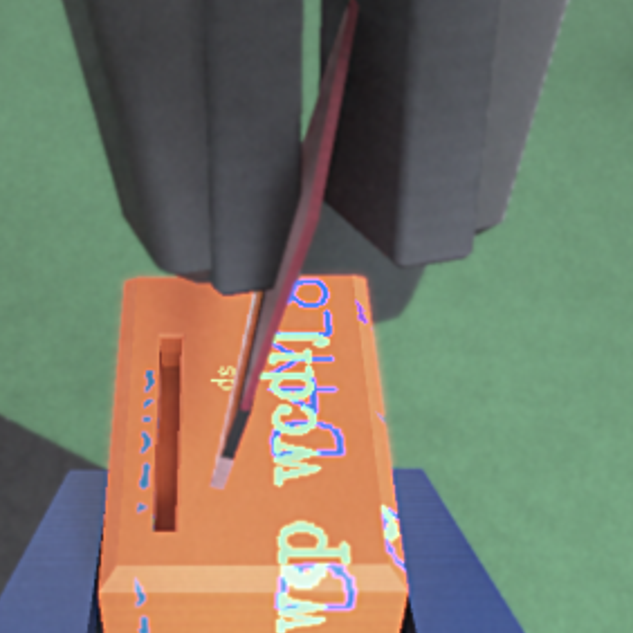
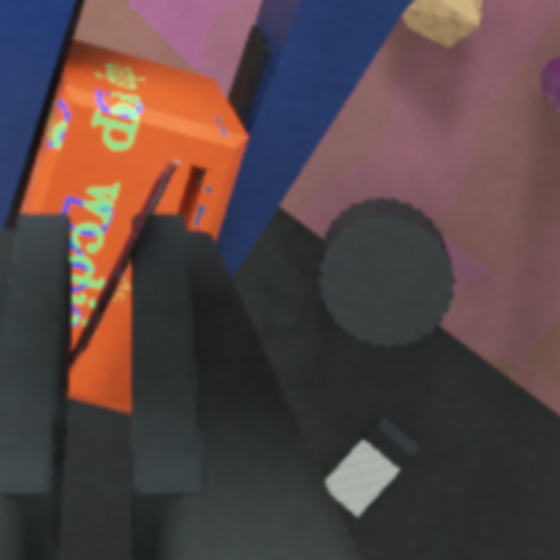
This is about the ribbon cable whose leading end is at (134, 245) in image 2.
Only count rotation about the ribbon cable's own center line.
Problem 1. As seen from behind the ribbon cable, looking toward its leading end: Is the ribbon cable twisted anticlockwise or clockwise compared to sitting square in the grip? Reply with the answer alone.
clockwise
